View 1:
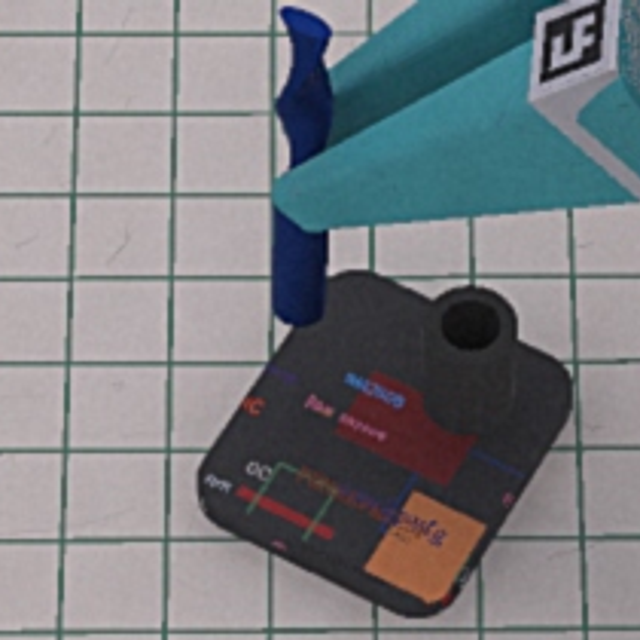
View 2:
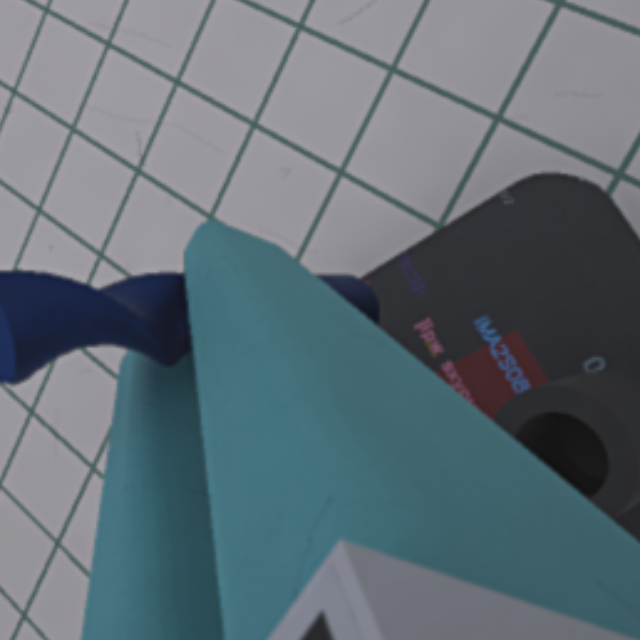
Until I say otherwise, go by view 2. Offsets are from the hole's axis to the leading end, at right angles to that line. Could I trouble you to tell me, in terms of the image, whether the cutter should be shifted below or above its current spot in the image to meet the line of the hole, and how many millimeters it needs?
Below, 24.9 mm

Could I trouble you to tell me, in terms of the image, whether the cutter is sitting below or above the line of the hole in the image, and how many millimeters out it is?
Above, 24.9 mm

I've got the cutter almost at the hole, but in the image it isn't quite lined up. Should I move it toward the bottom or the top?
bottom

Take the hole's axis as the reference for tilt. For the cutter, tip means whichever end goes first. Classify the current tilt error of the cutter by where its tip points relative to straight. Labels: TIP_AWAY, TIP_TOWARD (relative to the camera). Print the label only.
TIP_AWAY

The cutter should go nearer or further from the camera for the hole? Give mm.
Nearer, 20.3 mm.
